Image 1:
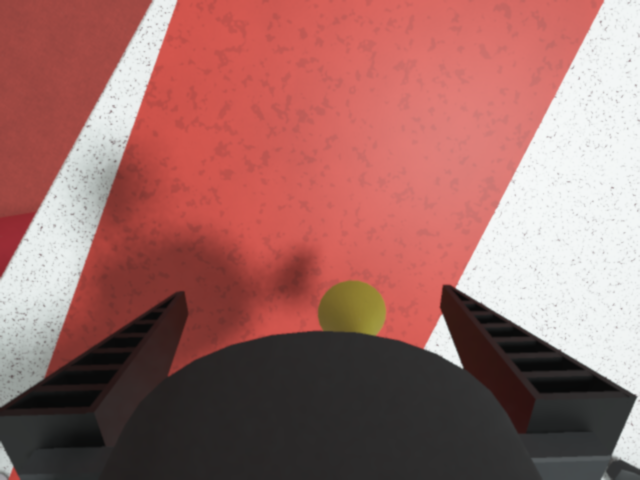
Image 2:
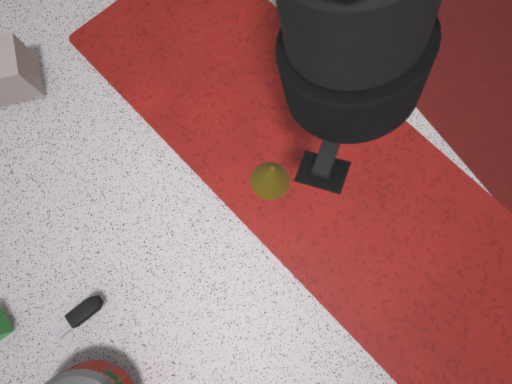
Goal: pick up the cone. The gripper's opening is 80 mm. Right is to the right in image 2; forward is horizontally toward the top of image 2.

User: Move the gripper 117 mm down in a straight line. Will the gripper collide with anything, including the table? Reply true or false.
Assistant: true
